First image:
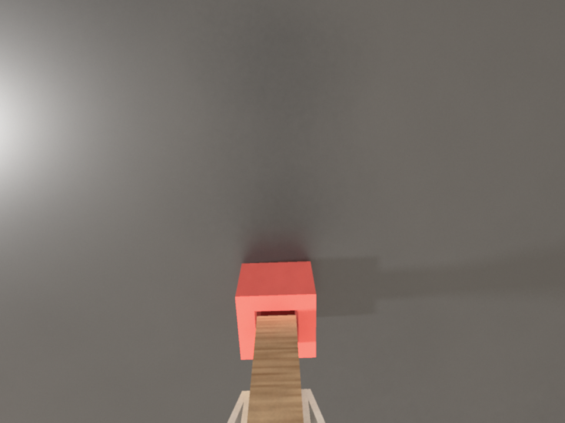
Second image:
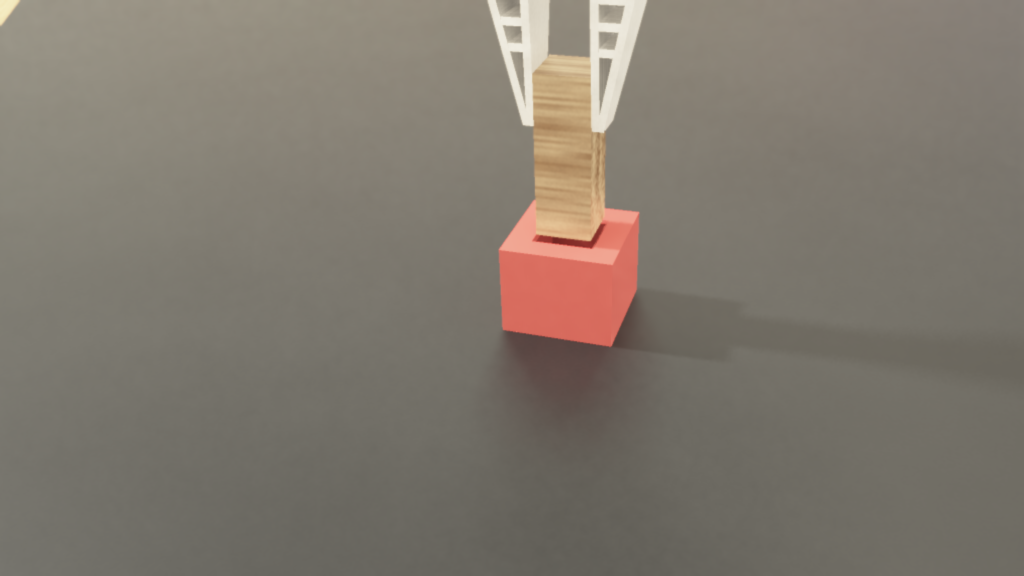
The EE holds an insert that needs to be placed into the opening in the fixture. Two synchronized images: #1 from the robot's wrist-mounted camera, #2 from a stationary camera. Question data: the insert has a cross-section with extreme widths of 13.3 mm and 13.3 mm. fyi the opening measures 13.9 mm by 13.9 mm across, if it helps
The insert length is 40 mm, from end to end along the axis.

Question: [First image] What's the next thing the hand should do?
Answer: It's lined up and straight, so slide it straight in.
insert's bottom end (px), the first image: (277, 331)
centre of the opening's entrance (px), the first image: (277, 328)
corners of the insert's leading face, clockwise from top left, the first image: (256, 316), (295, 315), (296, 345), (259, 347)
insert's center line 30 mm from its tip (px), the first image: (276, 407)
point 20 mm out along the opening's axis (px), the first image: (276, 373)
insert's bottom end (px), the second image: (570, 225)
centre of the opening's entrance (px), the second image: (571, 230)
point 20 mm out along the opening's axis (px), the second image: (570, 154)
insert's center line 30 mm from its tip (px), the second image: (570, 107)
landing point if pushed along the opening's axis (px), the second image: (570, 230)
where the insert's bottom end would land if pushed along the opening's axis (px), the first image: (277, 328)
